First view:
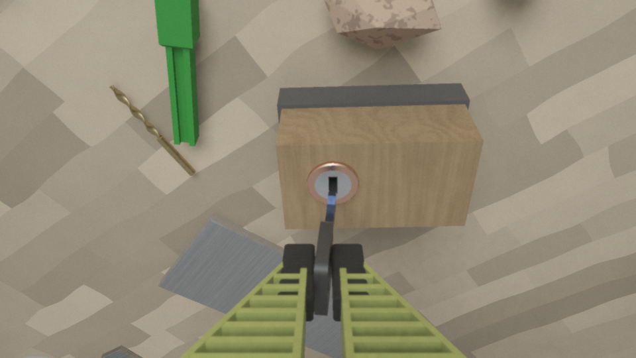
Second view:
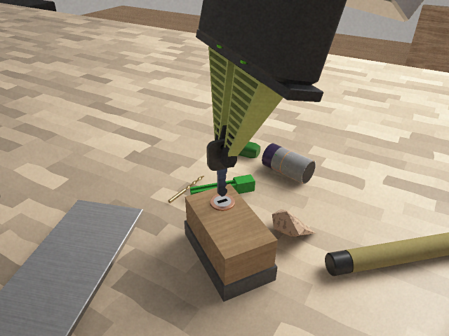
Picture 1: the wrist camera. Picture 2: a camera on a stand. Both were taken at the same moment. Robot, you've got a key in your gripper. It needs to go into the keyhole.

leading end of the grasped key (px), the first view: (332, 194)
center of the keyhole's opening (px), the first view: (333, 185)
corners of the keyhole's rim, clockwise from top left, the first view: (328, 176), (337, 176), (337, 193), (328, 193)
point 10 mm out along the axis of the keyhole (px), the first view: (333, 203)
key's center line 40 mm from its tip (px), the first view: (322, 280)
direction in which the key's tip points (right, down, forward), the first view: [0.09, -0.59, 0.80]
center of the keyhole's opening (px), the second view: (222, 201)
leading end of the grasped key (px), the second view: (222, 195)
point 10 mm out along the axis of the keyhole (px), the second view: (222, 190)
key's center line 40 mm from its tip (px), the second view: (222, 148)
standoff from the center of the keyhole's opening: 5.2 mm
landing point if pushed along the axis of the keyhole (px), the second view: (222, 200)
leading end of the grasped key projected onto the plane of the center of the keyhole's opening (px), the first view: (332, 185)

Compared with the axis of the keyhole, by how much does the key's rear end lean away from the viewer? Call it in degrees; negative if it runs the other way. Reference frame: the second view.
5

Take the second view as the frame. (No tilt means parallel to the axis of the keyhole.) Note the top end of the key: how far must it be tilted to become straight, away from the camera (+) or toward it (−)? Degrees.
-5°

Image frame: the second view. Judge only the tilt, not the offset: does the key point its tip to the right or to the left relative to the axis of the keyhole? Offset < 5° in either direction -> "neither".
neither

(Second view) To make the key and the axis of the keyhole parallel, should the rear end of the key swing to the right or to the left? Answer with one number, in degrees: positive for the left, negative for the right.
-1

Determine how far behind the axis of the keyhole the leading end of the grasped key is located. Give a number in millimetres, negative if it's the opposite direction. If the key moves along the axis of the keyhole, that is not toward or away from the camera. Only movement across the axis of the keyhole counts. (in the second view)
0.2
